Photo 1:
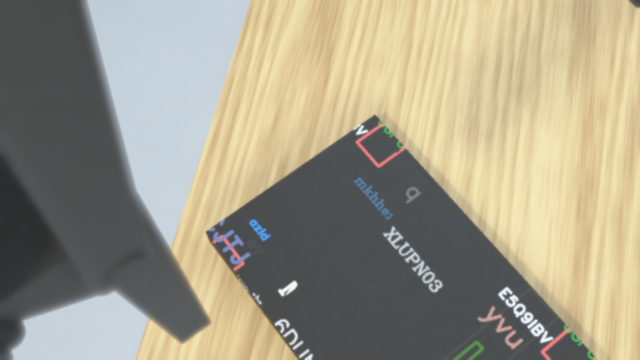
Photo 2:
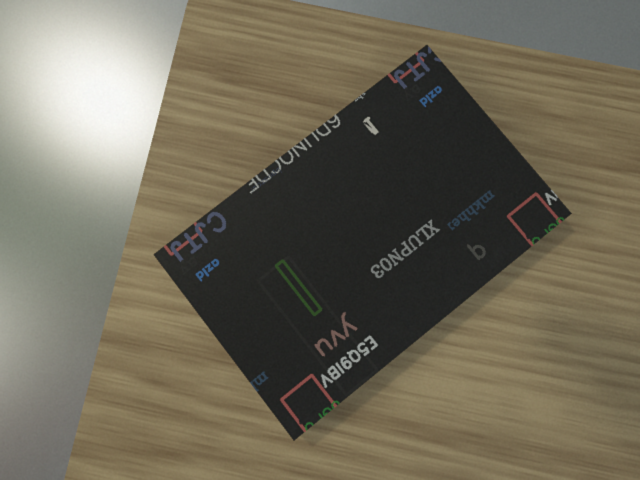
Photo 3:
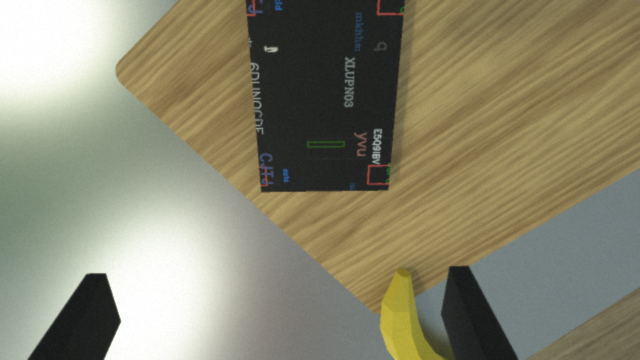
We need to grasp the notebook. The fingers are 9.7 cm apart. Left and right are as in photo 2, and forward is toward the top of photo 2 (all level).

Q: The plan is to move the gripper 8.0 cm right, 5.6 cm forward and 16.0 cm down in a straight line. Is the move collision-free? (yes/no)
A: yes
